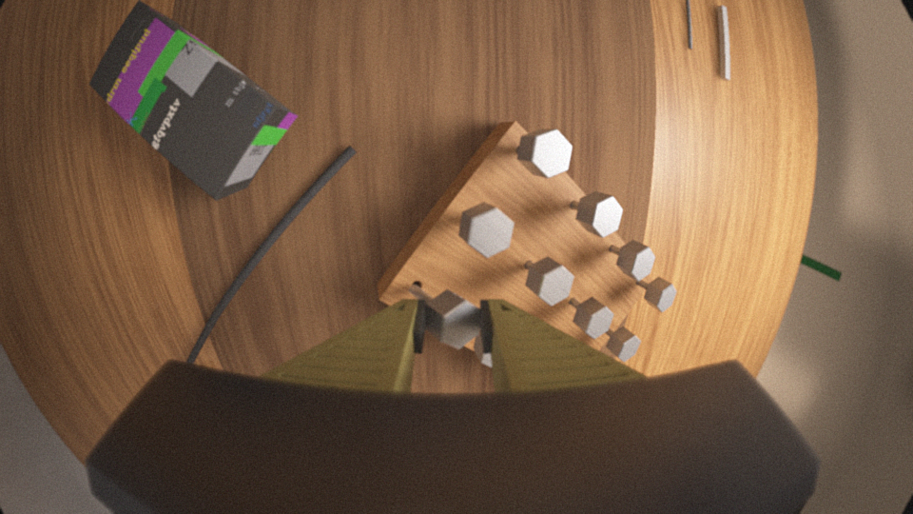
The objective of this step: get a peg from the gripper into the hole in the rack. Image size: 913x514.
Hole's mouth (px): [417, 285]
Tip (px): [413, 289]
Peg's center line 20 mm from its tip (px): [439, 308]
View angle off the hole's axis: 26°
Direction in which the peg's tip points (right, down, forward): [-0.54, -0.25, 0.80]
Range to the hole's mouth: 12.8 cm
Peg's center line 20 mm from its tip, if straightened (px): [422, 314]
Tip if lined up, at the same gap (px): [417, 287]
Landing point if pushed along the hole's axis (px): [412, 287]
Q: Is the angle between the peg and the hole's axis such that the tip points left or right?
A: Left
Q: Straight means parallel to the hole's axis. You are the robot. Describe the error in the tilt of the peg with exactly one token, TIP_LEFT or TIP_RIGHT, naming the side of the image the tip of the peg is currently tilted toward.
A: TIP_LEFT
